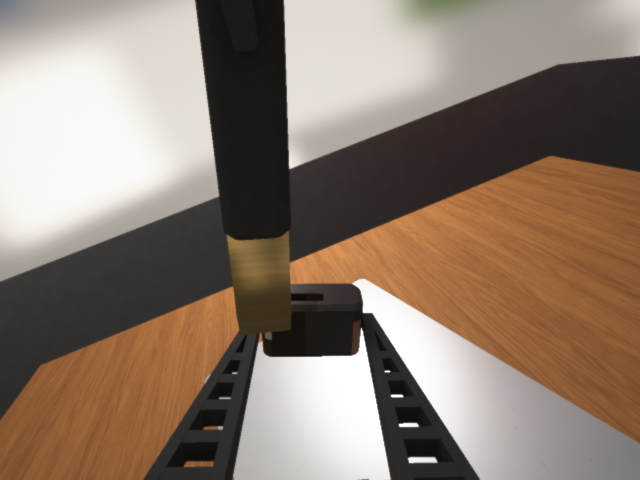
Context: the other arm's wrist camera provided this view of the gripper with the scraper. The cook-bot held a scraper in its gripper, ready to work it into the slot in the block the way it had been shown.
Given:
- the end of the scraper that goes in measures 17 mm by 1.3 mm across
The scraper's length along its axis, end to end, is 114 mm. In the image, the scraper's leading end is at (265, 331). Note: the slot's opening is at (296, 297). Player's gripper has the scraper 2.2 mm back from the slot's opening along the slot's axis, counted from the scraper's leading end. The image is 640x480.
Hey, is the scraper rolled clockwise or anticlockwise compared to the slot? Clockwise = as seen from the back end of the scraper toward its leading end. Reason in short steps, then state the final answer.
Across its leading end, its midline runs from (240, 334) to (290, 329)
Matched to the slot, that would run from (241, 332) to (290, 331)
So it's rolled about 9° anticlockwise
So: anticlockwise
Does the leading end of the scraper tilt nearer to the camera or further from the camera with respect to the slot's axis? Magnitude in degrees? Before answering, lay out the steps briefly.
If it were straight, the scraper would be seen about 48° from end-on
It's seen about 50° from end-on
Its back end leans 50 - 48 = 2° further from the camera, so its leading end points nearer to the camera
So: 2 degrees nearer
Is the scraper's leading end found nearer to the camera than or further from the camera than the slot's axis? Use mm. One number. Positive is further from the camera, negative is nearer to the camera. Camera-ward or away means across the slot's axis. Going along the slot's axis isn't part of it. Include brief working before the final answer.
Leading end at (265, 331), slot at (296, 297)
Gap along the axis ≈ 2.2 mm
Pushed straight in, it lands at (266, 337)
Its miss has a component of 37.2 px nearer to the camera
Scale that way ≈ 1.84 px/mm
Offset = 37.2 / 1.84 = 20.2 mm
So: -20.2
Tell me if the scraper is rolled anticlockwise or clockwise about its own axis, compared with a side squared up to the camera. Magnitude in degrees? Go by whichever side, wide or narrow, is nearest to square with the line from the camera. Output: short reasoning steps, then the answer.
Across its leading end, its midline runs from (240, 334) to (290, 329)
Square to the camera, that would run from (240, 334) to (290, 328)
So it's rolled about 1° clockwise
So: 1 degree clockwise
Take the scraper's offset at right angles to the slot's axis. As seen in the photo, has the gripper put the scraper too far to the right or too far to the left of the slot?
It has put it too far to the left.
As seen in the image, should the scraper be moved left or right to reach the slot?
Right
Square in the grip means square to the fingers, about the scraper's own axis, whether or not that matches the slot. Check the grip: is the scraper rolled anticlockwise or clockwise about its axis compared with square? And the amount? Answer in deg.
9 degrees anticlockwise
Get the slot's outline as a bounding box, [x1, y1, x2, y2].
[269, 293, 323, 301]
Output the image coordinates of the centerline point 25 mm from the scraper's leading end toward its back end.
(260, 264)
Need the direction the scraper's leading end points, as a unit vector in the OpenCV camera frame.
[-0.01, 0.91, 0.42]
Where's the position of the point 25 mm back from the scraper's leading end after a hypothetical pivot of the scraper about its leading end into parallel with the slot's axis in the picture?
(260, 266)
